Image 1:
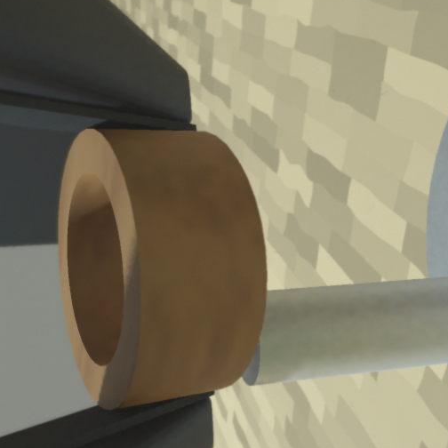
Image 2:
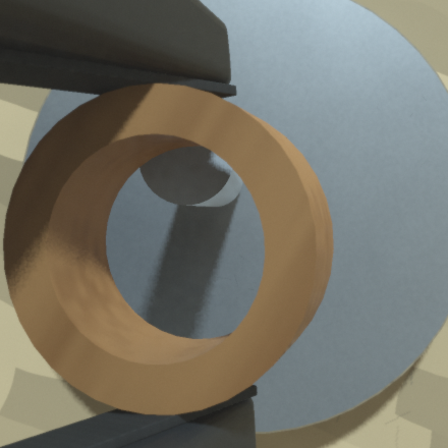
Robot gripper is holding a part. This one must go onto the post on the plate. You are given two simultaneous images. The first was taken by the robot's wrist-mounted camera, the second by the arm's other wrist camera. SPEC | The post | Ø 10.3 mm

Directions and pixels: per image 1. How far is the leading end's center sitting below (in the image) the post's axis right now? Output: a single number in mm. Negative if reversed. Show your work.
Leading end at (200, 259), post at (245, 338)
Gap along the axis ≈ 4.3 mm
Pushed straight on, it lands at (238, 257)
Its miss has a component of 81.6 px toward the top of the picture
Scale that way ≈ 9.03 px/mm
Offset = 81.6 / 9.03 = 9.0 mm
Final answer: -9.0
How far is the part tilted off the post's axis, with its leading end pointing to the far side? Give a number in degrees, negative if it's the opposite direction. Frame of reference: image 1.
12
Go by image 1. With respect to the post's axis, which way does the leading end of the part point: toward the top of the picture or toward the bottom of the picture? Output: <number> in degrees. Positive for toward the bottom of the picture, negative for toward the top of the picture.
-2
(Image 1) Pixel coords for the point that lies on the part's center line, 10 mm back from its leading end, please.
(113, 266)
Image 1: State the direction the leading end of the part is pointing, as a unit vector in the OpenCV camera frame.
[0.89, -0.06, 0.45]
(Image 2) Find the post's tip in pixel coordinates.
(186, 157)
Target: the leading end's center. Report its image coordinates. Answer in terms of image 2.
(195, 242)
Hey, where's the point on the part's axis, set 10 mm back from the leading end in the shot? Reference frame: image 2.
(161, 247)
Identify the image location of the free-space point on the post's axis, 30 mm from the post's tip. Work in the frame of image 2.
(141, 124)
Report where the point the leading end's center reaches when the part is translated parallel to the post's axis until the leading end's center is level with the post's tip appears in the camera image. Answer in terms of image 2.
(198, 240)
